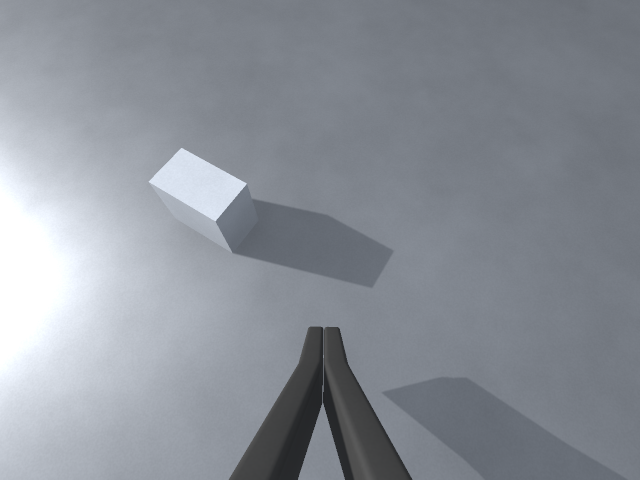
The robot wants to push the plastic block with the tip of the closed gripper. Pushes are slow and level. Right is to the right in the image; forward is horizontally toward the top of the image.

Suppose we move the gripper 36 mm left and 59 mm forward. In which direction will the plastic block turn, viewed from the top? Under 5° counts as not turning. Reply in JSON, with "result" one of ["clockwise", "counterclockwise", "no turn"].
{"result": "counterclockwise"}

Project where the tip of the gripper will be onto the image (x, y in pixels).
[239, 206]
